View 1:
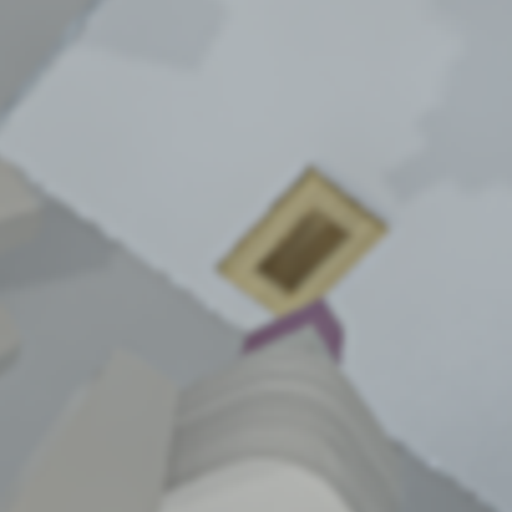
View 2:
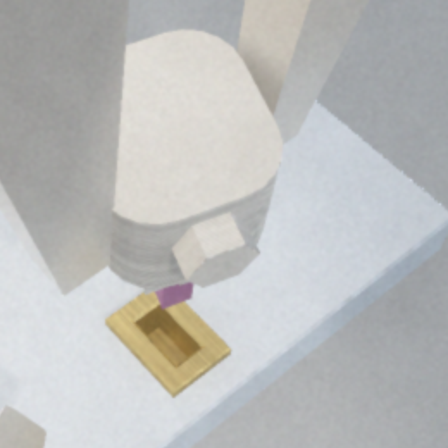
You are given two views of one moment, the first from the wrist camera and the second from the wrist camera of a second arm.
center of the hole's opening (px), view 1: (301, 253)
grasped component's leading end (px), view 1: (296, 329)
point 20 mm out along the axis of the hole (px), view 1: (305, 334)
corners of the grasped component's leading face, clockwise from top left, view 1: (249, 331), (322, 296), (343, 327), (270, 361)
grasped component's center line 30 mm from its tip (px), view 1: (263, 494)
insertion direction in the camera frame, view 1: [-0.02, -0.46, 0.89]
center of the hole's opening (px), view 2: (167, 332)
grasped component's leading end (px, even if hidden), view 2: (164, 276)
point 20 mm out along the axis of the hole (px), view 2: (170, 272)
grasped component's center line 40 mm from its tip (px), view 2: (170, 131)
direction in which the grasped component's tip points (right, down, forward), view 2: [0.00, 0.35, 0.94]
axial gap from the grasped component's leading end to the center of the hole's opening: 20.3 mm
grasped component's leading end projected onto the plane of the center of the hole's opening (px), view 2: (162, 337)
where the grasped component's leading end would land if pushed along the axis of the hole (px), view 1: (293, 247)
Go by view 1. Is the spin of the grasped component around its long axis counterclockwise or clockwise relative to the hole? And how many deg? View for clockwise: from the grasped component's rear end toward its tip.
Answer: clockwise, 18 degrees
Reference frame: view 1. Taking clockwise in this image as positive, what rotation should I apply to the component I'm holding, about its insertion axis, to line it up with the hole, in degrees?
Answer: -18°
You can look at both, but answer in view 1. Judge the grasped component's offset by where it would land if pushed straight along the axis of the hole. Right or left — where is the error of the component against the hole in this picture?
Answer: Left
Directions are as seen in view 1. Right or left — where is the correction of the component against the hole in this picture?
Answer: Right
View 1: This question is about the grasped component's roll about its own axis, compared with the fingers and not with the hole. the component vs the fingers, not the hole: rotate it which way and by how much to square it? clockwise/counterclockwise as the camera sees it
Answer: counterclockwise, 18°
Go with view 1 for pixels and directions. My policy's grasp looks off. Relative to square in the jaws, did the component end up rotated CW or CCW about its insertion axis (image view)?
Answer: CW
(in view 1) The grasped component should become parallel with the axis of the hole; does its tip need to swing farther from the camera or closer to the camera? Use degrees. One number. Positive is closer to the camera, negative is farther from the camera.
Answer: -1
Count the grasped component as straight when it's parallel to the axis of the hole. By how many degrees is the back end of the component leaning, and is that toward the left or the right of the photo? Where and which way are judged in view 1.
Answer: 7°, toward the left.
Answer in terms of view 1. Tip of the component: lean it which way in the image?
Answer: Left
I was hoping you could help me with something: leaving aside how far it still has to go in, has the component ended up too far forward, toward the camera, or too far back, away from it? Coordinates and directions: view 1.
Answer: forward
